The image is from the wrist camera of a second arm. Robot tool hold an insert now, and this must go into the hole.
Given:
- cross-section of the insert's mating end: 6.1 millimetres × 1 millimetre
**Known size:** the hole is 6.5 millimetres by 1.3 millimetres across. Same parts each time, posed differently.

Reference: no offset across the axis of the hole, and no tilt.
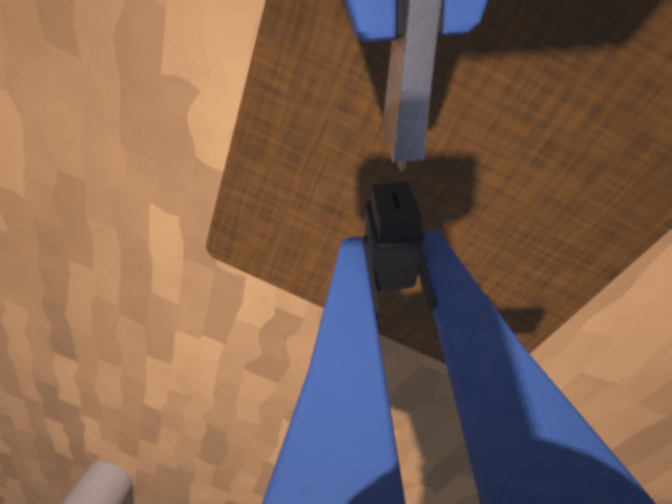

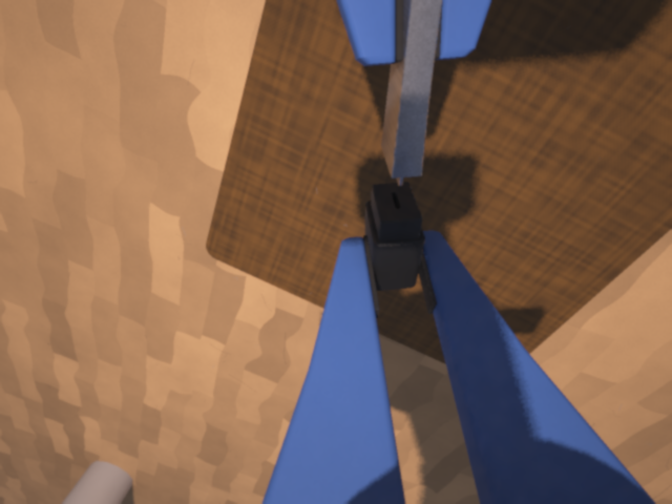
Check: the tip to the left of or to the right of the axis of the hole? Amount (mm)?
0.0 mm

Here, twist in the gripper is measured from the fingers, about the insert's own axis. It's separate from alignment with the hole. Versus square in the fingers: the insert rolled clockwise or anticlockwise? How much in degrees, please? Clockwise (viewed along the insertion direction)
Clockwise, 1 degree

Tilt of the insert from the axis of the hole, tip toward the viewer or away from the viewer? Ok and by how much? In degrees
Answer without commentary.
0 degrees

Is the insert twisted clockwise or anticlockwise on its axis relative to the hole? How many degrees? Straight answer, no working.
0 degrees
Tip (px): [398, 178]
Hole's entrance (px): [395, 200]

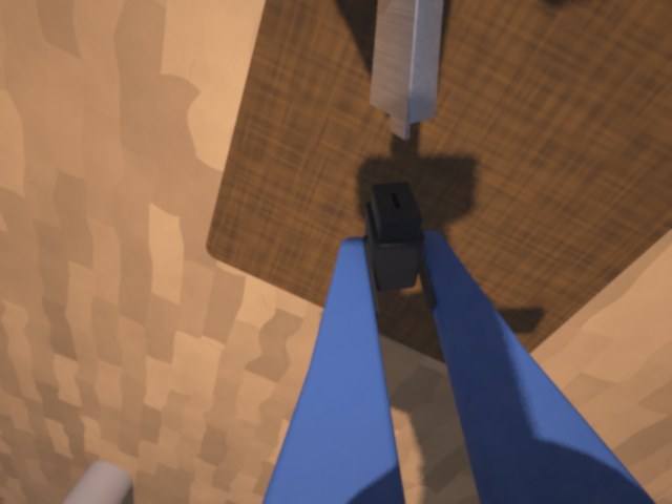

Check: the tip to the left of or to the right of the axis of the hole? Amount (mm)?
Left, 0.8 mm

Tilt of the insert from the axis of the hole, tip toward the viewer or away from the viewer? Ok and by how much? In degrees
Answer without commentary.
Toward, 5 degrees

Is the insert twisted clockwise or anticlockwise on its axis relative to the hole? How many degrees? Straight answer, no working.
Anticlockwise, 23 degrees
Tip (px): [398, 134]
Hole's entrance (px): [395, 200]

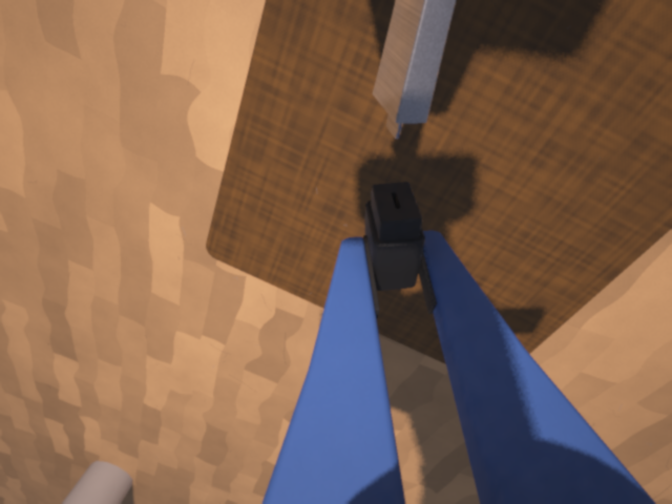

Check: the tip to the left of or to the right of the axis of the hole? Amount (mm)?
Left, 2.2 mm

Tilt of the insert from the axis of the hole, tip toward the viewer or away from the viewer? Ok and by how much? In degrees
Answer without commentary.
Toward, 3 degrees

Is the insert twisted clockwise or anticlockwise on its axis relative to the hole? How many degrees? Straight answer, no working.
Anticlockwise, 10 degrees
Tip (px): [392, 132]
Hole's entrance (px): [395, 200]

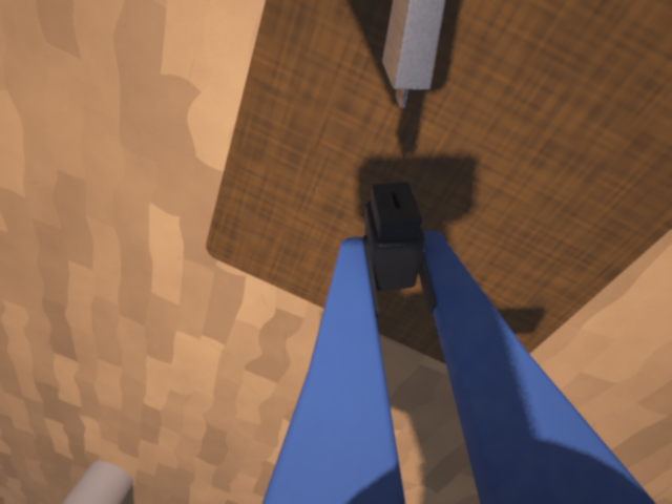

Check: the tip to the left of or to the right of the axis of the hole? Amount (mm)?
Left, 1.2 mm

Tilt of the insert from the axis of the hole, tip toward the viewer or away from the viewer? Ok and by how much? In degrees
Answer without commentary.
Toward, 1 degree

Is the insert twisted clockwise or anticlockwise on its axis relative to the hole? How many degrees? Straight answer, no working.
Clockwise, 1 degree
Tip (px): [400, 101]
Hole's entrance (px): [395, 200]

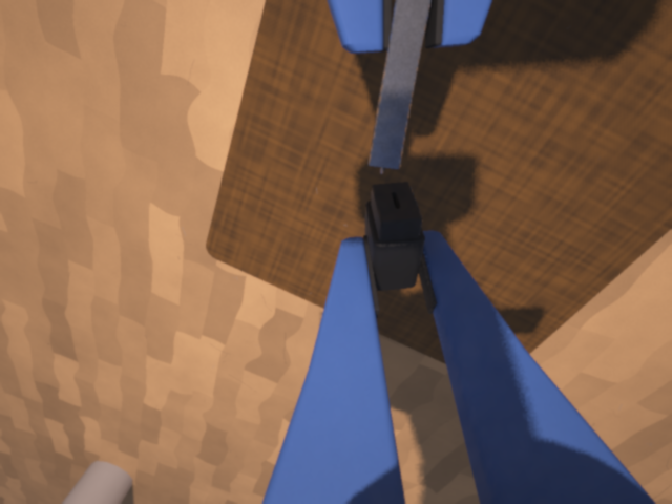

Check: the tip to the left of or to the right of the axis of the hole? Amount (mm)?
Left, 3.8 mm

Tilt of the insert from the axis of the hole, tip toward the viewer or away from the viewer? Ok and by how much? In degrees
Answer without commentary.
Away, 7 degrees

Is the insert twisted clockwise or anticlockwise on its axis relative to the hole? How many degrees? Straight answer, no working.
Clockwise, 13 degrees
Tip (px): [382, 165]
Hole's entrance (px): [395, 200]

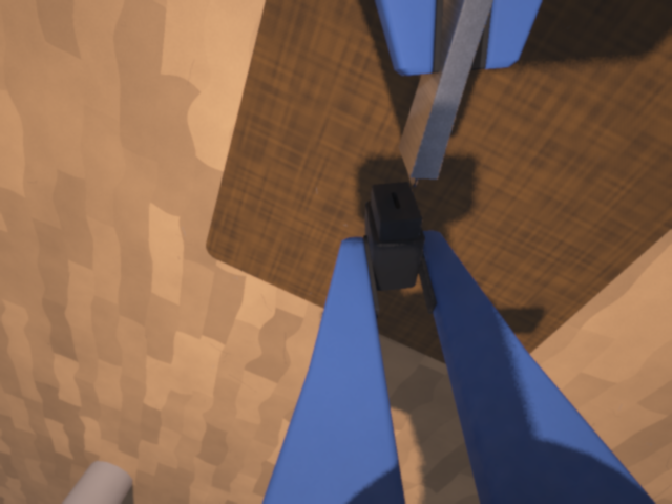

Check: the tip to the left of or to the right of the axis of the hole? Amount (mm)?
Right, 3.2 mm

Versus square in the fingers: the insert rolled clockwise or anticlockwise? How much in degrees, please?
0 degrees

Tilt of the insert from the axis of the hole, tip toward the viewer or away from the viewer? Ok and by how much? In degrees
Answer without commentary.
Toward, 2 degrees

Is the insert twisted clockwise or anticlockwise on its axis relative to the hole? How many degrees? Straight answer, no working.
0 degrees
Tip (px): [411, 179]
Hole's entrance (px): [395, 200]

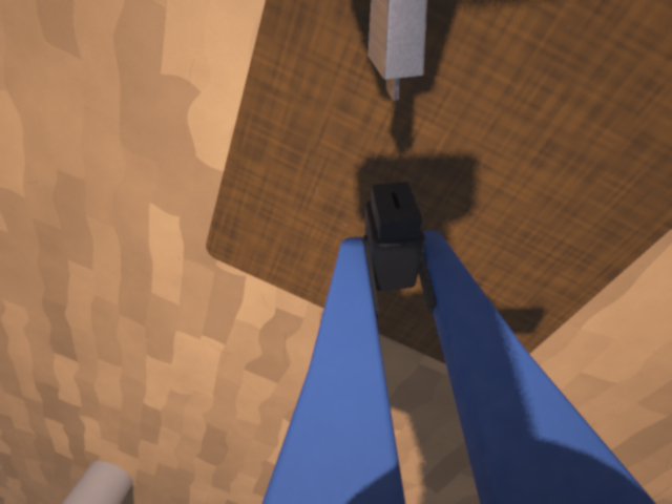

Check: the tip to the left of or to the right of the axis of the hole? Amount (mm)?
Left, 2.8 mm

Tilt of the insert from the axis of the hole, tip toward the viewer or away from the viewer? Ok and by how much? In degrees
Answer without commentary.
Toward, 2 degrees

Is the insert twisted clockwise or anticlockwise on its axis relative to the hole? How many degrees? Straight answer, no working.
Anticlockwise, 3 degrees
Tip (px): [392, 94]
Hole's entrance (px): [395, 200]
